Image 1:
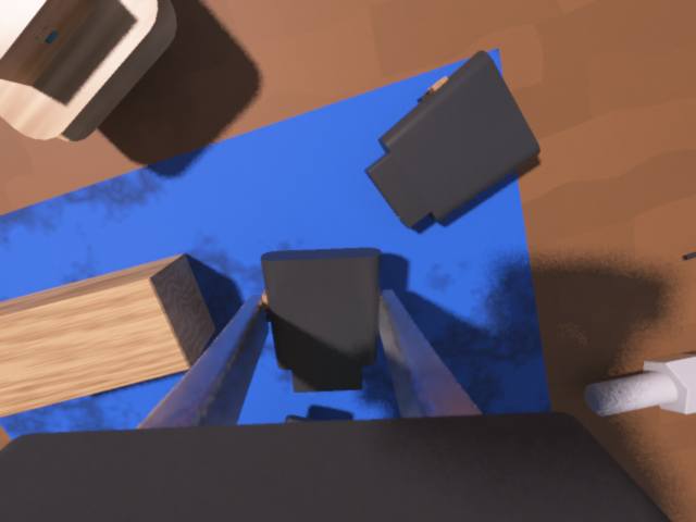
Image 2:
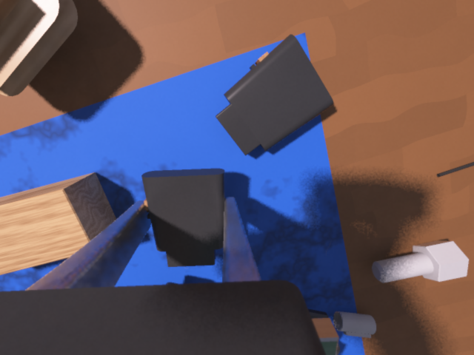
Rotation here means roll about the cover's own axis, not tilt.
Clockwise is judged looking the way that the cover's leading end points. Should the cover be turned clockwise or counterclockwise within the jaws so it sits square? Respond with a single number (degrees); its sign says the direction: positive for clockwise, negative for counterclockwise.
0
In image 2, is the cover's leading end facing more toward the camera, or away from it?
away
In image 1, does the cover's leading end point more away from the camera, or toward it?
away
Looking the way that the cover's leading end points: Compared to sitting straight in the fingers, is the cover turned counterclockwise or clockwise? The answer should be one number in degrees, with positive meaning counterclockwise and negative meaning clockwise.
0
